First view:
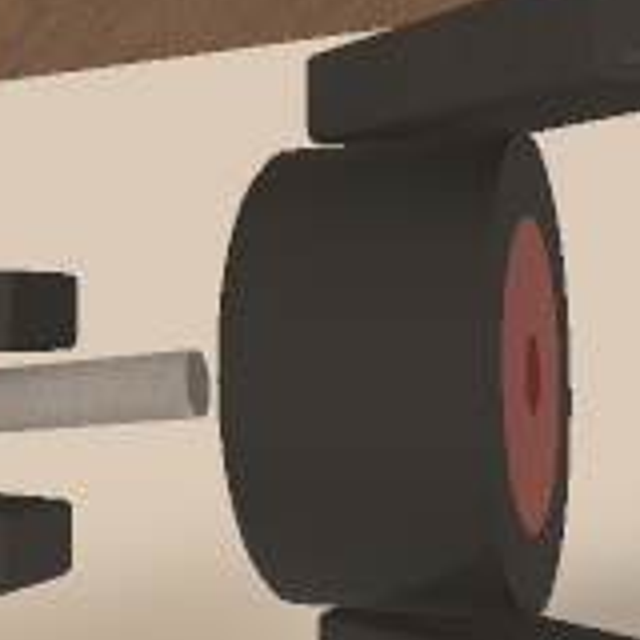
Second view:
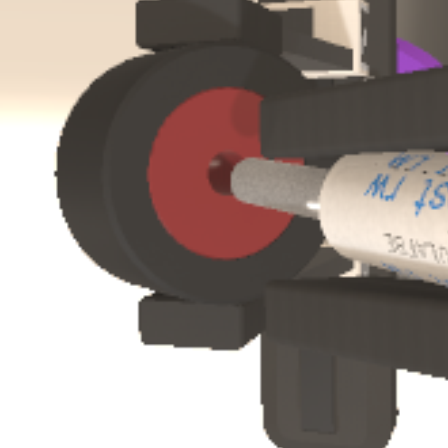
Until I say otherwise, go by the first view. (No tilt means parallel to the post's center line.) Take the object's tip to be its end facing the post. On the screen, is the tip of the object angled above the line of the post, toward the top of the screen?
Yes
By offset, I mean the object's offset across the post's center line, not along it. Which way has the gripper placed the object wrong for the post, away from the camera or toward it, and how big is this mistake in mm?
Toward the camera, 1.6 mm.
